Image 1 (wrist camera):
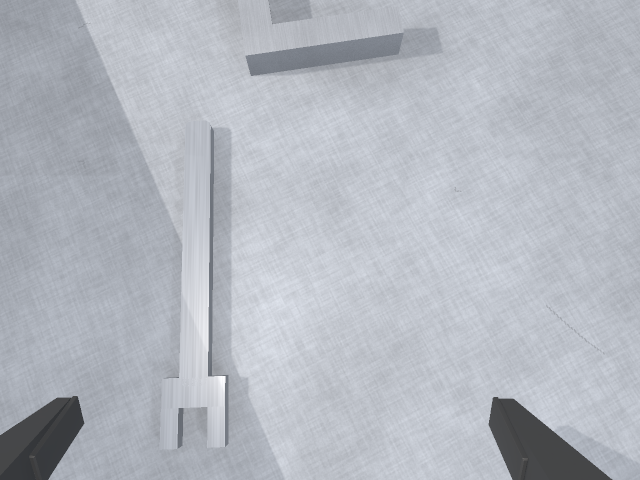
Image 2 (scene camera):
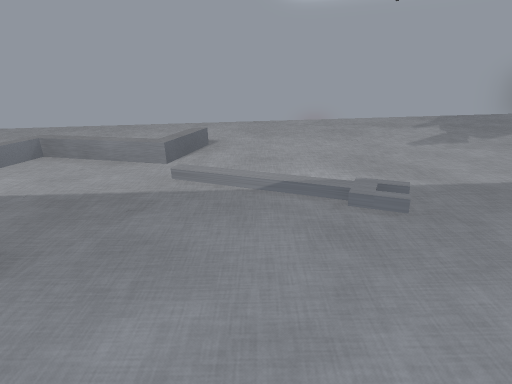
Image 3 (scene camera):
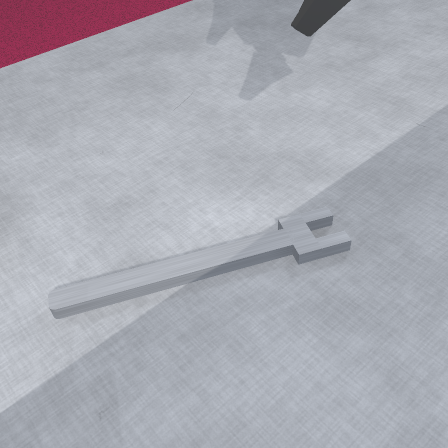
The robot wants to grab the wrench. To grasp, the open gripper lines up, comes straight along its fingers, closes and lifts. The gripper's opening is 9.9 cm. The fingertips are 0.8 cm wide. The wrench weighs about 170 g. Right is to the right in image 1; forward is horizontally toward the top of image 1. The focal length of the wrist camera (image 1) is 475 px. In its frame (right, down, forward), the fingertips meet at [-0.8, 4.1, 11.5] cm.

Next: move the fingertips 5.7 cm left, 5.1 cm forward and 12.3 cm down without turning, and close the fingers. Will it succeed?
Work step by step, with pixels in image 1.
Open fingertips: [102, 278] and [292, 278]
Their height above the table: 0.3 cm
Way in: clear.
The fingers overlap it by 0.9 cm from their tips.
Width at the pads: 1.3 cm
Once gripped, the pads press on it head-on.
Weight: about 170 g
Center of mass: [197, 287]
The pads can hold that.
Answer: Yes
